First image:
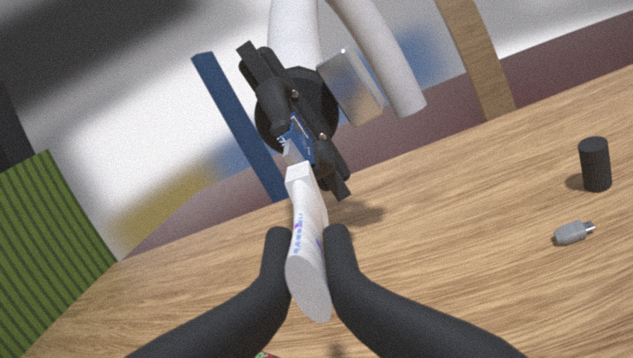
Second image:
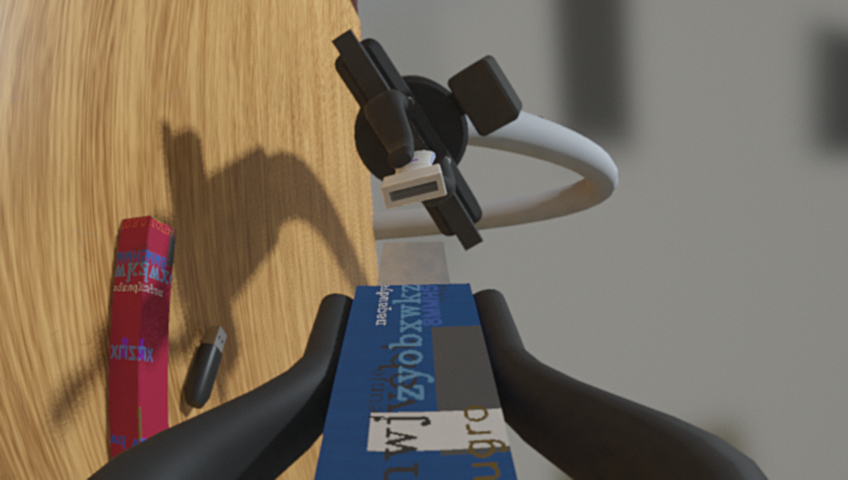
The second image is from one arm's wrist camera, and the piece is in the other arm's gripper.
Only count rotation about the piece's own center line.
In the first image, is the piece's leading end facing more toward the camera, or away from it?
Away

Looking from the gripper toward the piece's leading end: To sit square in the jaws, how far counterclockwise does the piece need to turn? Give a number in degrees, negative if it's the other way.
-17

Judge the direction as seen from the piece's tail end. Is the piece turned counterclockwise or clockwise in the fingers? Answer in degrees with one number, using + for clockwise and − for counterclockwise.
-17

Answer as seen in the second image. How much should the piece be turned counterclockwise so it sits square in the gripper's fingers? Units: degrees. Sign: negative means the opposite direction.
17

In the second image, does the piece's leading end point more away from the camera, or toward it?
Toward
